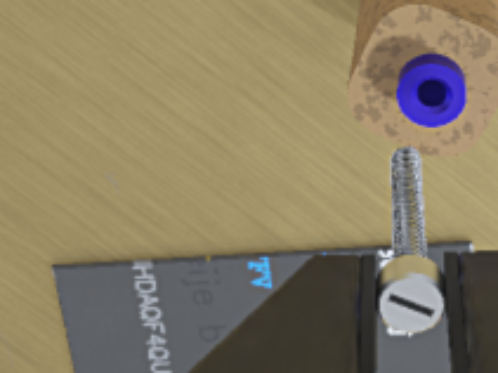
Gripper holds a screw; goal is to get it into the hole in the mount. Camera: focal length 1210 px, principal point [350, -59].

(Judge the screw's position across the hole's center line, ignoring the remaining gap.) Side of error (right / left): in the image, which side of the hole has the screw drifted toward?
Left
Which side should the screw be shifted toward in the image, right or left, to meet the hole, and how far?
Right, 3.4 mm
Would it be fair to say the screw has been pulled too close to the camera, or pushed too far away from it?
pushed
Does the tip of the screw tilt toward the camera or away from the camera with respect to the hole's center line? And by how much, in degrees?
toward, 1.0 deg
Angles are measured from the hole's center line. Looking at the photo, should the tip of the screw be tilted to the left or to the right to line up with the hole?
To the right.
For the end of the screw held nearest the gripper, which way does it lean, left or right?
right
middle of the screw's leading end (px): [405, 158]
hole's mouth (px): [431, 96]
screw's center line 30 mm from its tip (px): [411, 298]
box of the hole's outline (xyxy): [416, 82, 447, 109]
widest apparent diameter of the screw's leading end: 29 px
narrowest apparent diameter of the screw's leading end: 26 px
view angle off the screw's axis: 29.8 deg
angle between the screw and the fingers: 0.0 deg
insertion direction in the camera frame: [0.06, -0.32, 0.95]
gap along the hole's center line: 11.0 mm
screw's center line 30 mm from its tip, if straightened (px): [400, 294]
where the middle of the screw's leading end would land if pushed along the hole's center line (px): [407, 119]
